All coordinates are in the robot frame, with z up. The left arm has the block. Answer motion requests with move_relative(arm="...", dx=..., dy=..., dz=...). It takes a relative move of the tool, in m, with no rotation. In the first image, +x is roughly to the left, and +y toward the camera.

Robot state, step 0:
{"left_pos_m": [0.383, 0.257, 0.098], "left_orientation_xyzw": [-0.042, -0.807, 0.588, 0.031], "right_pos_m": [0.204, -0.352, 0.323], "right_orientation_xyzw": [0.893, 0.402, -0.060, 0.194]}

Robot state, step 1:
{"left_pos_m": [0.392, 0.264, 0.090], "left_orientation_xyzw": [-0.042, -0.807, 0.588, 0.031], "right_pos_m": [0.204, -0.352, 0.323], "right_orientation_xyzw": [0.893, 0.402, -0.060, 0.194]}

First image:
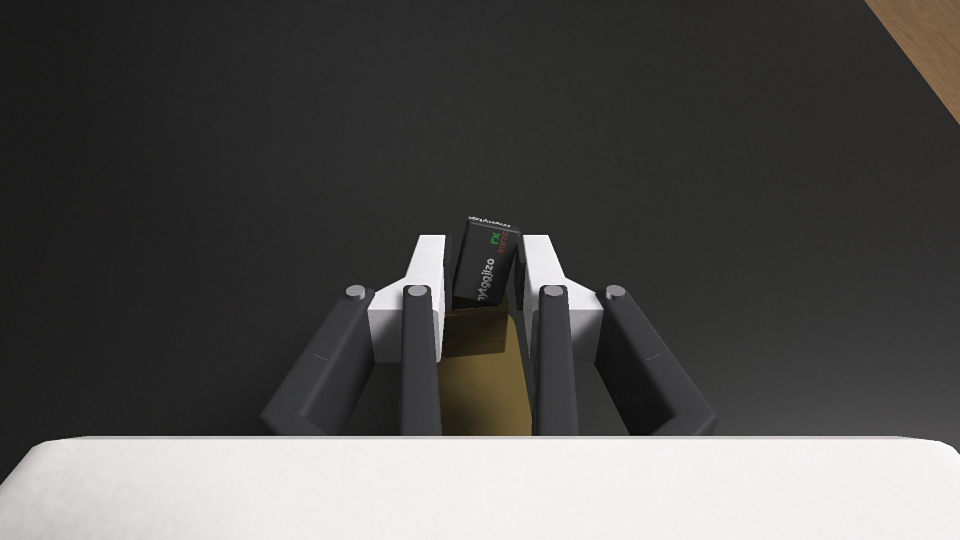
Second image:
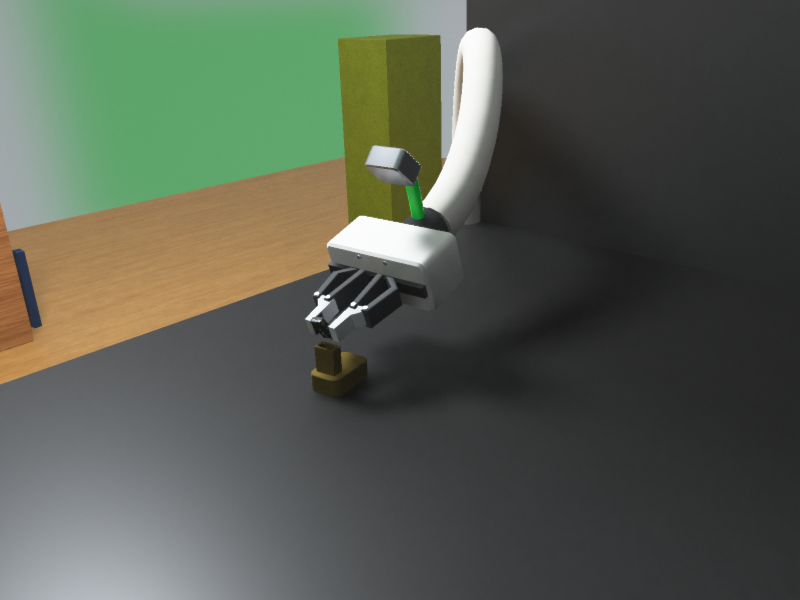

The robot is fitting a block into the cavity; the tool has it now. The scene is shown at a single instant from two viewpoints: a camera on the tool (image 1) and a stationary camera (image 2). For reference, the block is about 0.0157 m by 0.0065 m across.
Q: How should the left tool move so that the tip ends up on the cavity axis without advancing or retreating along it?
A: move_relative(arm="left", dx=0.000, dy=-0.006, dz=0.000)
